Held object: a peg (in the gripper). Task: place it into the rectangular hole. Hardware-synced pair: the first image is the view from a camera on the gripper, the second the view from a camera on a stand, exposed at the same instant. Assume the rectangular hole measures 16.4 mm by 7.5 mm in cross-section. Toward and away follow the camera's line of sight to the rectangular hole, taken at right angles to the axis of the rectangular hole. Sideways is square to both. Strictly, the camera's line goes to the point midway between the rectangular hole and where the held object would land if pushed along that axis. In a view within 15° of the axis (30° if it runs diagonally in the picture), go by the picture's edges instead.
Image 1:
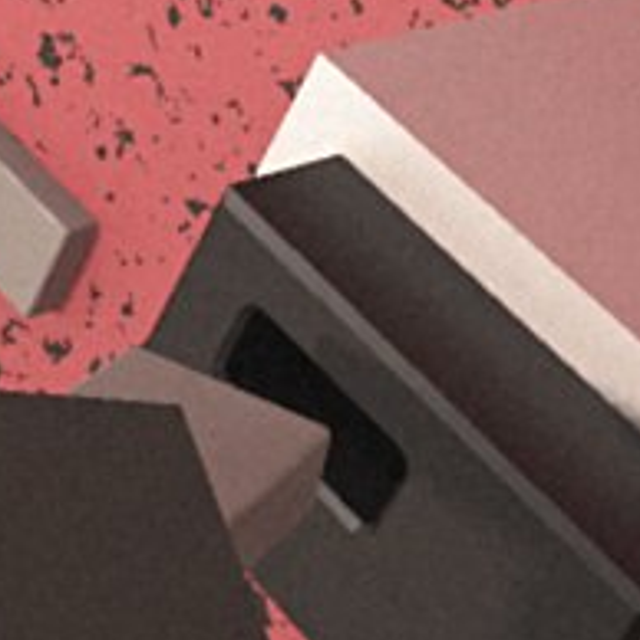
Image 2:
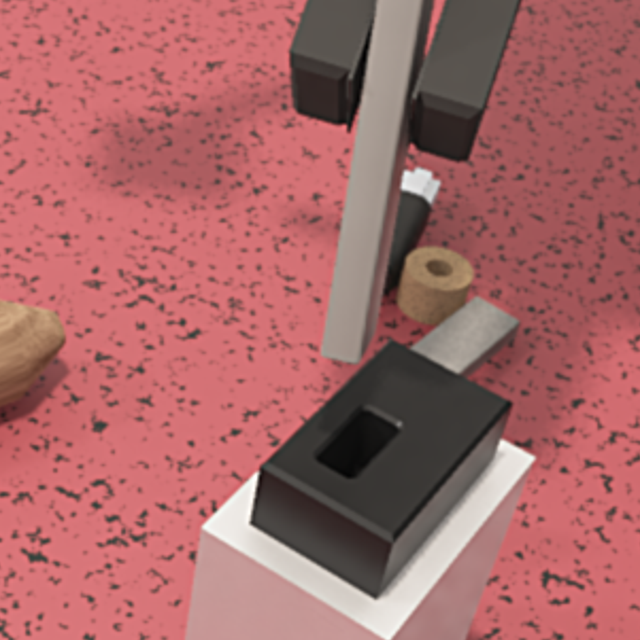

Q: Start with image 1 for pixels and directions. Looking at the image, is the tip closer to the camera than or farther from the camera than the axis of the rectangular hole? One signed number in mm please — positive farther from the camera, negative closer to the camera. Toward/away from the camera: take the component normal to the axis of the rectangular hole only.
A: -6.7
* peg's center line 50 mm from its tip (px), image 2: [402, 29]

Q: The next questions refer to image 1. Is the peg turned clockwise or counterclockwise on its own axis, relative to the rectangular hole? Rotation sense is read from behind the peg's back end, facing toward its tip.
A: counterclockwise
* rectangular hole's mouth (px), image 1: [306, 417]

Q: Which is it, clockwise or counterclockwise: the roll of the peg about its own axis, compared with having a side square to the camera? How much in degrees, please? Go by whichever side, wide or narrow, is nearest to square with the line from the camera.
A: counterclockwise, 33°

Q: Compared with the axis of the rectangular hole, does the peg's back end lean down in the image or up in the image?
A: down

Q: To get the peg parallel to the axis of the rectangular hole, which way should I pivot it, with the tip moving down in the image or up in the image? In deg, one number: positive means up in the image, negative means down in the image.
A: -9

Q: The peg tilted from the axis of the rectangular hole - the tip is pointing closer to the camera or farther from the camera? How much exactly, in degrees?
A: farther, 16°

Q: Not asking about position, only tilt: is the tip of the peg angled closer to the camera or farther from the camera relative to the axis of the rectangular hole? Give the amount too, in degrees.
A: farther, 16°
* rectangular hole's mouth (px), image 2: [359, 440]
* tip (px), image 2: [348, 345]
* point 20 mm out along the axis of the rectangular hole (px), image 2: [381, 351]
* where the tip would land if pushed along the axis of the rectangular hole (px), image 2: [331, 416]
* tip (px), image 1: [220, 425]
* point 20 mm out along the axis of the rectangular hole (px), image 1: [129, 485]
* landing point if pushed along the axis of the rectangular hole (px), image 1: [360, 373]

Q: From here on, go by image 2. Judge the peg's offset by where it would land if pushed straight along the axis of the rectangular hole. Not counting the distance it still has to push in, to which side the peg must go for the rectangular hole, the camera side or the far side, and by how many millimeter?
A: To the camera side, 4.3 mm.

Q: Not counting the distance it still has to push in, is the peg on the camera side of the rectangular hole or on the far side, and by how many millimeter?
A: On the far side, 4.3 mm.
